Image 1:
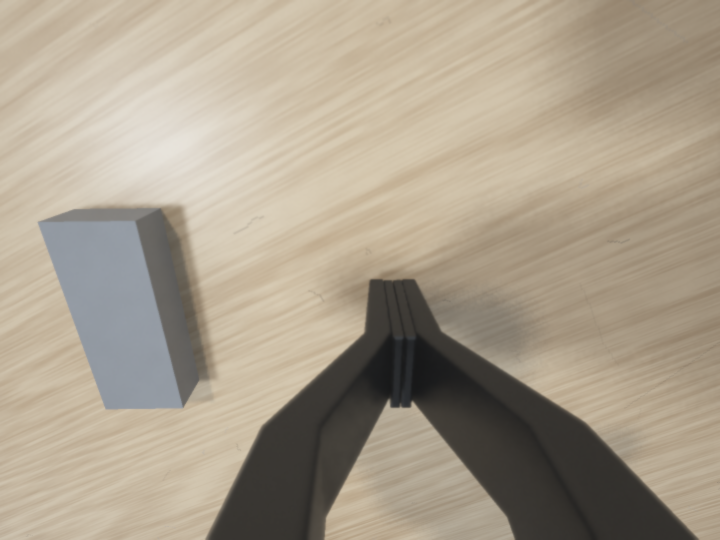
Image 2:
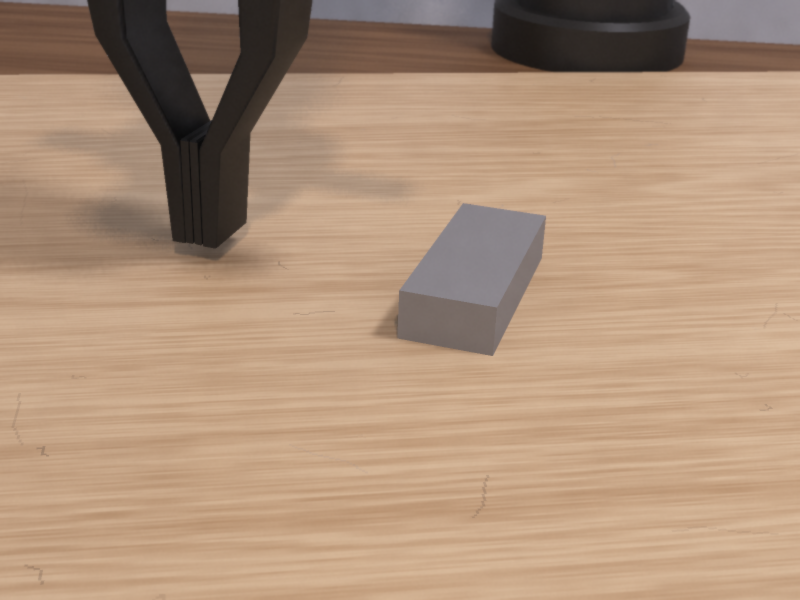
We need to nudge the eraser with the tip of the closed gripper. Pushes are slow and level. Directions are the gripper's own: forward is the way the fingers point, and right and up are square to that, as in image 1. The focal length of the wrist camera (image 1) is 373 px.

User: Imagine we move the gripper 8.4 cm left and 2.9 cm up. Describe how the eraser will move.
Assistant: It slides, and turns counterclockwise by about 40° (seen from above).
